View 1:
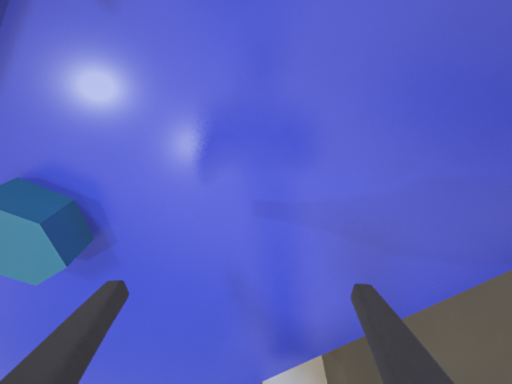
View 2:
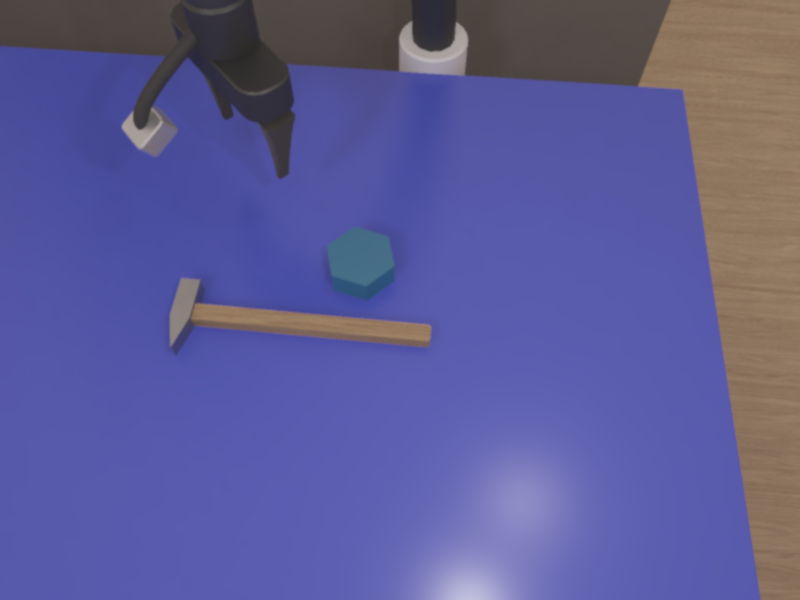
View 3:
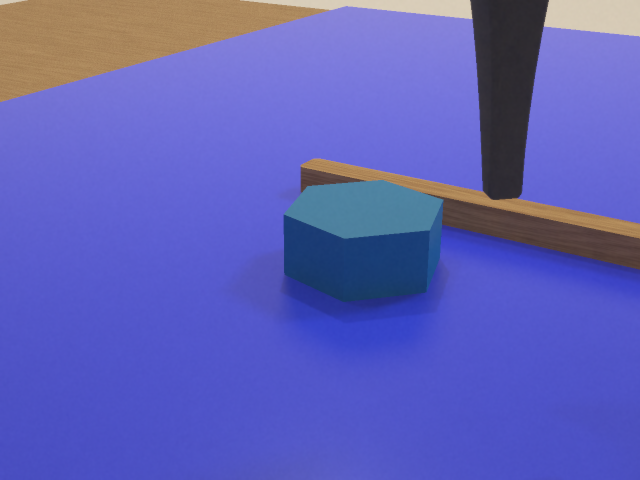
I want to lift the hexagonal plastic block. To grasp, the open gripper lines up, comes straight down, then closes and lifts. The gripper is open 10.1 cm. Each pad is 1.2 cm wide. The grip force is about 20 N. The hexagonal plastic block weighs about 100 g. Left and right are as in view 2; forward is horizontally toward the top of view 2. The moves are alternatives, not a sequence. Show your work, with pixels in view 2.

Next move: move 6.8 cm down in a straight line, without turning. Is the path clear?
Path of the gripper's tip: [254, 145] to [265, 185]
Height above the table: 7.3 cm to 0.5 cm
Nothing is in the way.
Answer: Yes

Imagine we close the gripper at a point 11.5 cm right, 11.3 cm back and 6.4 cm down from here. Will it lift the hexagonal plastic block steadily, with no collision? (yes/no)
Open fingertips: [334, 235] and [390, 297]
Their height above the table: 1.0 cm
Way in: clear.
The fingers overlap it by 2.0 cm from their tips.
Width at the pads: 6.5 cm
Once gripped, the pads press on it head-on.
Weight: about 100 g
Center of mass: [361, 263], 0.1 cm horizontally from the middle of where it's gripped
The pads can hold that.
Answer: yes

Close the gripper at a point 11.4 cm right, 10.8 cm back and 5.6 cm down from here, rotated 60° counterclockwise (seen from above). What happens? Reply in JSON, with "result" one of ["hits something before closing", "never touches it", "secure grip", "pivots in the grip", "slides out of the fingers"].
Open fingertips: [313, 263] and [406, 251]
Their height above the table: 1.7 cm
Way in: clear.
The fingers overlap it by 1.3 cm from their tips.
Width at the pads: 6.6 cm
Once gripped, the pads press on it head-on.
Weight: about 100 g
Center of mass: [361, 263], 0.6 cm horizontally from the middle of where it's gripped
The pads can hold that.
Answer: {"result": "secure grip"}

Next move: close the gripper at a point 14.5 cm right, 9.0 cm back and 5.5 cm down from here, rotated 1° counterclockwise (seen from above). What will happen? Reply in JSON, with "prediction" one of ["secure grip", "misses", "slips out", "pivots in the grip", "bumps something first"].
Open fingertips: [360, 214] and [419, 273]
Their height above the table: 1.9 cm
Way in: clear.
The fingers overlap it by 1.1 cm from their tips.
They meet a corner or a slope.
That's too steep for friction to hold.
Answer: {"prediction": "slips out"}

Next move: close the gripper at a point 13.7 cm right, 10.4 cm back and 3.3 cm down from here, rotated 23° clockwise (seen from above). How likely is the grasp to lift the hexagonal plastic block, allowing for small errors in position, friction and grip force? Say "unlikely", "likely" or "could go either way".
Open fingertips: [368, 205] and [393, 282]
Their height above the table: 4.0 cm
Way in: clear.
Between the pads: nothing. They close 1.0 cm short of it.
Answer: unlikely
